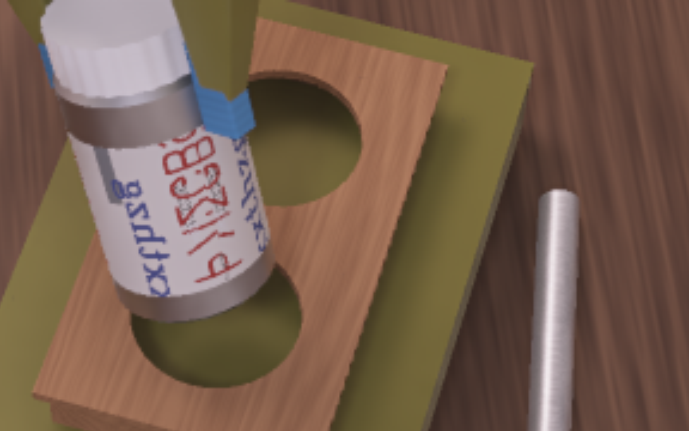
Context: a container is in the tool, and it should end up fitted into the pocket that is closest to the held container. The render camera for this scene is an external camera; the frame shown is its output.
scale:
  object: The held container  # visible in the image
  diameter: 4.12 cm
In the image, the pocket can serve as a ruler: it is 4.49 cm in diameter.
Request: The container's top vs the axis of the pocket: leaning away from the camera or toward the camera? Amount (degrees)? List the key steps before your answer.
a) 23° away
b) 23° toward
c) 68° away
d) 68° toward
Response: If it were straight, the container would be seen about 34° from end-on
It's seen about 57° from end-on
Its top leans 57 - 34 = 23° away from the camera, so its leading end points toward the camera
Final answer: a
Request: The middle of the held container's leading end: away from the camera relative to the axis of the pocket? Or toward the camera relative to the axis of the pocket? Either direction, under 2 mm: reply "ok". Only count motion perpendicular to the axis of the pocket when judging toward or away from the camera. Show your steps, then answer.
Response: Leading end at [197, 278], pocket at [216, 313]
Gap along the axis ≈ 15.2 mm
Pushed straight in, it lands at [197, 311]
Its miss has a component of 2.0 px away from the camera
Scale that way ≈ 3.28 px/mm
Offset = 2.0 / 3.28 = 0.6 mm
Final answer: ok
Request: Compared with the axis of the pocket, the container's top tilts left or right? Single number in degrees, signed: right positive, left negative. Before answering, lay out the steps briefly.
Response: Leading end at [197, 278]
50 mm back along its center line: [149, 104]
If it were straight, that would be at [194, 155]
The difference has a component of 44.8 px left
At about 4.26 px/mm, that's 44.8 / 4.26 = 10.5 mm
Its top leans asin(10.5 / 50) = 12° that way, so its leading end points right
Final answer: -12
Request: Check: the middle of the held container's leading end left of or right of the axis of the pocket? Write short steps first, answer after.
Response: Leading end at [197, 278], pocket at [216, 313]
Gap along the axis ≈ 15.2 mm
Pushed straight in, it lands at [197, 311]
Its miss has a component of 18.5 px left
Scale that way ≈ 3.85 px/mm
Offset = 18.5 / 3.85 = 4.8 mm
Final answer: Left
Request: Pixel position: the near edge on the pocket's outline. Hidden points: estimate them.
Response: [217, 388]
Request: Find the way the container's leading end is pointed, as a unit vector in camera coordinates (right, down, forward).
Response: [0.20, 0.68, 0.70]
